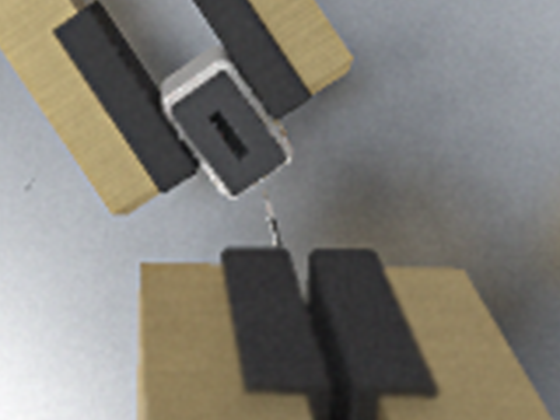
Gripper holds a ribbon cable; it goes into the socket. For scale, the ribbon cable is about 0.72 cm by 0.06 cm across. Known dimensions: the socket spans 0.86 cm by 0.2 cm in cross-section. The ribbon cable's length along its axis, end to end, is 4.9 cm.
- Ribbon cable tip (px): (270, 216)
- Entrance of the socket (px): (229, 135)
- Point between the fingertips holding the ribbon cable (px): (295, 341)
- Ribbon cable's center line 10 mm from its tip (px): (278, 244)
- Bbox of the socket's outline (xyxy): [209, 111, 250, 160]
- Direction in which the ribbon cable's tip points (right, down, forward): [0.03, -0.22, 0.98]
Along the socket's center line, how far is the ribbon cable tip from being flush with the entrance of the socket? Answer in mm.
Unclear from nearly end-on: probably 45 to 70 mm. A look from the side would settle it.
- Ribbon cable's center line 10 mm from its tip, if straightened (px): (277, 236)
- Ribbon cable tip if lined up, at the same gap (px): (250, 209)
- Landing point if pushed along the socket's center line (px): (245, 141)
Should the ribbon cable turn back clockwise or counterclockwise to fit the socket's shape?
counterclockwise
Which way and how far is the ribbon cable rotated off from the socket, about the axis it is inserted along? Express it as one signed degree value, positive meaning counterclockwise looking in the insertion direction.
-22.0°
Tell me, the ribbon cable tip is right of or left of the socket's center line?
Right
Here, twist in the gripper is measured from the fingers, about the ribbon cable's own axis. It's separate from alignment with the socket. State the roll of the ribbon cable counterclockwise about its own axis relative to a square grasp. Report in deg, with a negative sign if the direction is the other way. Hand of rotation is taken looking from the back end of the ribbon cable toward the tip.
15.2
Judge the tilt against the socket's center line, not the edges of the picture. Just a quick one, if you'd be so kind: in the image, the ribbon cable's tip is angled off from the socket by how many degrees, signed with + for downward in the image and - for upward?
-5.5°
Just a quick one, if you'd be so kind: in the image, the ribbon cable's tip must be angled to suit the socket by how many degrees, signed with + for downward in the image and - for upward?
+5.5°
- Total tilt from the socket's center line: 5.6°
